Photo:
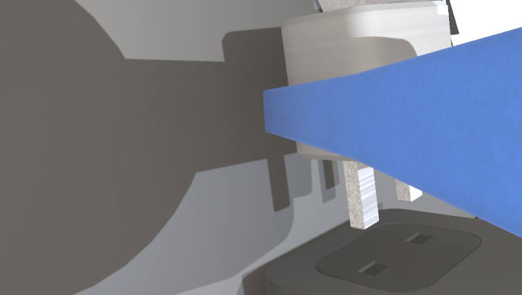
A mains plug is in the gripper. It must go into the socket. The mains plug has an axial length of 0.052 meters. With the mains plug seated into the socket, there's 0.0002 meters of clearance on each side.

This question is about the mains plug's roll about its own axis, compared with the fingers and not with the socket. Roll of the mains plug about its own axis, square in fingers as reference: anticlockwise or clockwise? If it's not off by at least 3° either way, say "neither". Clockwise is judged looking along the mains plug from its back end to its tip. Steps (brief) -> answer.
Across its tip, its midline runs from [382, 210] to [395, 212]
Square in the fingers, that would run from [384, 209] to [393, 213]
So it's rolled about 24° anticlockwise
Answer: anticlockwise
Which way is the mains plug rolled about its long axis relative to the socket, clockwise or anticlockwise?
anticlockwise
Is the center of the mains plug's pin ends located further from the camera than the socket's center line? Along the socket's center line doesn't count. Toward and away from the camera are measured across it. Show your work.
Tip at [389, 211], socket at [398, 252]
Gap along the axis ≈ 11.8 mm
Pushed straight in, it lands at [393, 254]
Its miss has a component of 2.6 px nearer to the camera
Scale that way ≈ 1.53 px/mm
Offset = 2.6 / 1.53 = 1.7 mm
Answer: no
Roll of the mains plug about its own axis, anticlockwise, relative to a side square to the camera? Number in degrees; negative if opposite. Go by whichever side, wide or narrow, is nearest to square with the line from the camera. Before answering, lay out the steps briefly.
Across its tip, its midline runs from [382, 210] to [395, 212]
Square to the camera, that would run from [381, 211] to [396, 210]
So it's rolled about 33° clockwise
Answer: -33
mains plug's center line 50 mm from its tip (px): [367, 16]
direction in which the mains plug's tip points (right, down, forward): [0.13, 0.98, 0.12]
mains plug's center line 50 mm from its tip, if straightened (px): [367, 16]
